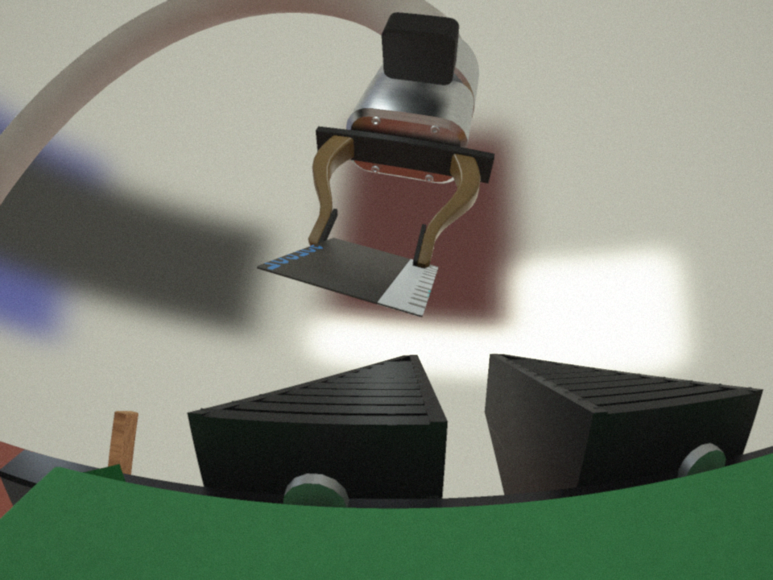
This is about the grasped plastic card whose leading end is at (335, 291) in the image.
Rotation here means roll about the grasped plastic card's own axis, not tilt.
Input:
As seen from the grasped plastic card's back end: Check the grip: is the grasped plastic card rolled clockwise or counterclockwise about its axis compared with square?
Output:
counterclockwise
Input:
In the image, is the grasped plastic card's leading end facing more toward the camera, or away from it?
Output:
toward
